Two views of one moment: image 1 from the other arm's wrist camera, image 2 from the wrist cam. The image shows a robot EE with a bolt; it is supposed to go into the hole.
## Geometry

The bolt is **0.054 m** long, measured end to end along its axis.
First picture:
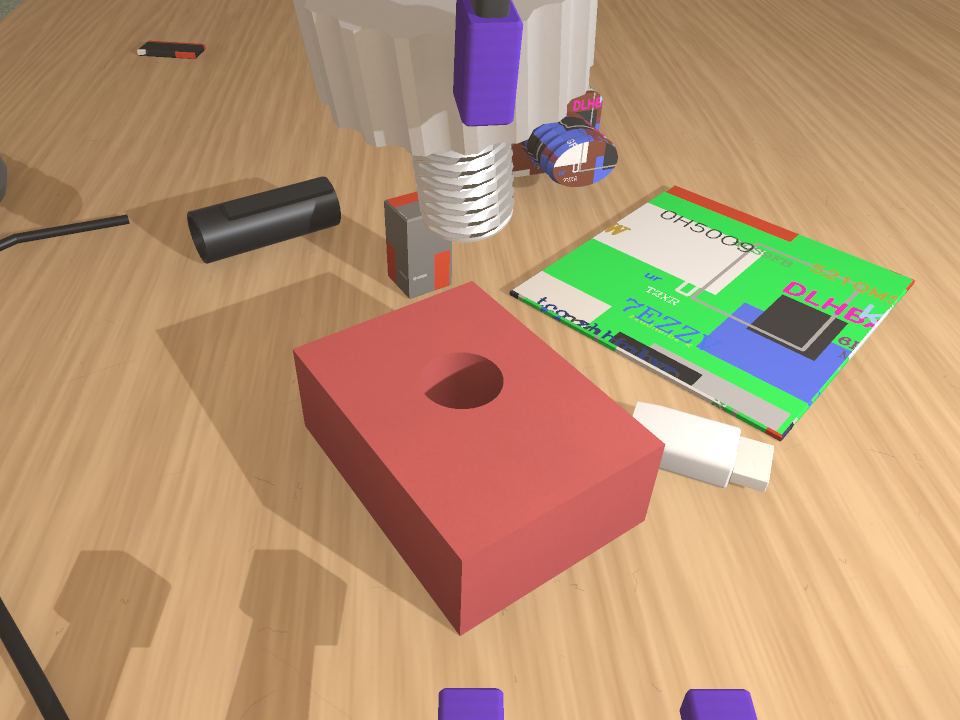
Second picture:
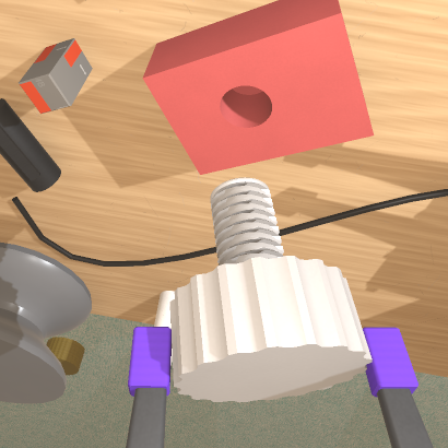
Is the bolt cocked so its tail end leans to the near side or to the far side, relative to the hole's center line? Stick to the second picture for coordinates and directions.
far side

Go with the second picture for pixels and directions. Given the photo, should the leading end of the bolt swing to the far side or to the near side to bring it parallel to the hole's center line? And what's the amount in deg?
far side, 8°

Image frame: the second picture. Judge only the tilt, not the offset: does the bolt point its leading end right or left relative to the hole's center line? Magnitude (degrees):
left, 12°

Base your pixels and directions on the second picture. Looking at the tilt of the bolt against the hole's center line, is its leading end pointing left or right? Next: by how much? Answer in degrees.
left, 12°

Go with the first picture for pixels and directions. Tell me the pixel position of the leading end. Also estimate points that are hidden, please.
(467, 211)

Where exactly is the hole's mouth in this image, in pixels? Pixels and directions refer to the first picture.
(461, 379)

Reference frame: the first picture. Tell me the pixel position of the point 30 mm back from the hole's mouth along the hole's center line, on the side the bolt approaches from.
(463, 280)

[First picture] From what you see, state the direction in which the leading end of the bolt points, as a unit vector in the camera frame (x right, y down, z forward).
[0.06, 0.59, 0.81]

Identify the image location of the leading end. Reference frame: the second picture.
(239, 194)

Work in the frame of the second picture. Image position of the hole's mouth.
(245, 107)

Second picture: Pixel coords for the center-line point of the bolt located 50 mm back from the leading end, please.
(268, 360)

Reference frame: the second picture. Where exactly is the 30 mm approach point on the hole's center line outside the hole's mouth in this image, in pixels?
(241, 158)

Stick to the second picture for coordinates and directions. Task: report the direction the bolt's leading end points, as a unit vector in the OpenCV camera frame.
[-0.08, -0.74, 0.67]

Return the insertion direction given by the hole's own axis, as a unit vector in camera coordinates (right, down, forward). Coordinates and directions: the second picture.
[0.13, -0.64, 0.76]

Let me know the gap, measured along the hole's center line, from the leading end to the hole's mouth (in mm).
48 mm

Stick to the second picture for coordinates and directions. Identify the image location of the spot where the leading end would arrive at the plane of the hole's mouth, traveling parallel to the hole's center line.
(246, 106)

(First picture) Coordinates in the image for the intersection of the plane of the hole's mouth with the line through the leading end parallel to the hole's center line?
(463, 380)

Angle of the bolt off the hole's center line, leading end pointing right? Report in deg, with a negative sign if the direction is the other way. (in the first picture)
+5

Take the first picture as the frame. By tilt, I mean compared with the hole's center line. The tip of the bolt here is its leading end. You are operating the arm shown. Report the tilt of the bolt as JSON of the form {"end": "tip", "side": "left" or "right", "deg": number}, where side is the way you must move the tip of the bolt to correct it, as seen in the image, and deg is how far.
{"end": "tip", "side": "left", "deg": 5}
